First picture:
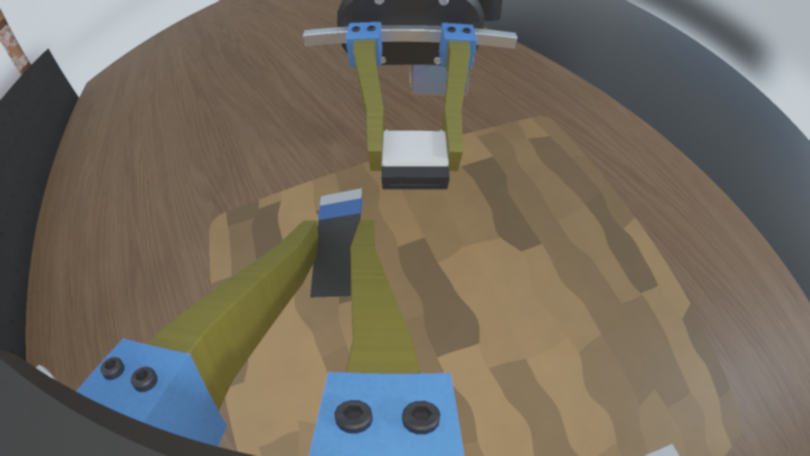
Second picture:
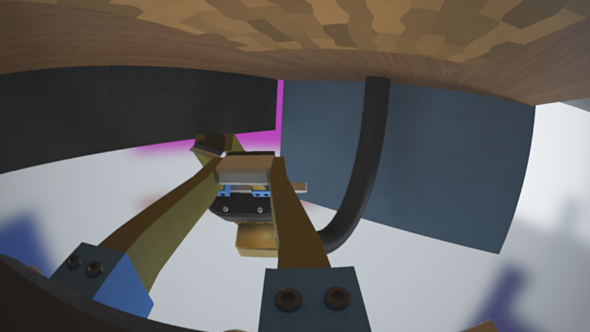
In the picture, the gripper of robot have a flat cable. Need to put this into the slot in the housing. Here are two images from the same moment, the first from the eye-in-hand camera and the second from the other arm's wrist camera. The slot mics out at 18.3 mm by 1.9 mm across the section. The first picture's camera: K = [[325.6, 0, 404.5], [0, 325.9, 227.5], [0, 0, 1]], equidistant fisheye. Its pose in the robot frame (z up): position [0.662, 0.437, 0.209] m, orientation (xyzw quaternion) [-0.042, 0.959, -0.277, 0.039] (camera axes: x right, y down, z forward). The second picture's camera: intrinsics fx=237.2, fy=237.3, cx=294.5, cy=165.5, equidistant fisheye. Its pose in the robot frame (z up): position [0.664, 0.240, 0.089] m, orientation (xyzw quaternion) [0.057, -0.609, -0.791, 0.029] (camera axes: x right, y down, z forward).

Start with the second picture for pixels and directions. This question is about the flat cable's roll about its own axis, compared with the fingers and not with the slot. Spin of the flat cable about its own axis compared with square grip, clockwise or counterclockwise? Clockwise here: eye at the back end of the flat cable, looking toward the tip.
Counterclockwise
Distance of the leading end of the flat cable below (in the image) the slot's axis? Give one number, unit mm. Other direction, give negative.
-2
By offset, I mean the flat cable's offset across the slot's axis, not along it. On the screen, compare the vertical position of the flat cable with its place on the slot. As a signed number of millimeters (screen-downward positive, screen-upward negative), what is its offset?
-2 mm
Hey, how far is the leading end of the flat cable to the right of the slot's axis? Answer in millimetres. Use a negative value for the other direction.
-27
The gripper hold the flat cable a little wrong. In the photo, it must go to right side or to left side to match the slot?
Right side
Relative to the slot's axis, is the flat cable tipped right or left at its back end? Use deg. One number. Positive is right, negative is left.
-0.6
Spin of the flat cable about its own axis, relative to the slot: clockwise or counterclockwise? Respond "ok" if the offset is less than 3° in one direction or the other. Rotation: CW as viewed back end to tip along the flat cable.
Counterclockwise
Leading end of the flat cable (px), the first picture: (341, 193)
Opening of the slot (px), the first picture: (415, 183)
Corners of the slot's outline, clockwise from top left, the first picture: (390, 182), (440, 182), (439, 185), (390, 184)
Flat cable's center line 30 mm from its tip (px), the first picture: (334, 271)
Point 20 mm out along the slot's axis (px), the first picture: (416, 233)
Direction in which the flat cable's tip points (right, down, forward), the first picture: [0.00, -0.91, 0.41]
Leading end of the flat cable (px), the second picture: (203, 154)
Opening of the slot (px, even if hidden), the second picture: (251, 158)
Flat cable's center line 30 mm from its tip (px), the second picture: (218, 138)
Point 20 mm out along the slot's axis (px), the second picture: (257, 147)
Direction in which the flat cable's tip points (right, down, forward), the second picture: [0.02, 0.39, -0.92]
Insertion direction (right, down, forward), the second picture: [0.01, 0.37, -0.93]
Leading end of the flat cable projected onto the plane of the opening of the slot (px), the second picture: (201, 156)
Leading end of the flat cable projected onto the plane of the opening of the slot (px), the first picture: (342, 186)
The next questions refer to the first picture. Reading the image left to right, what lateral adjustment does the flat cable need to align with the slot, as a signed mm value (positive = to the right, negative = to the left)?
+27 mm
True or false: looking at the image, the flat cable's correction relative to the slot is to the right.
True
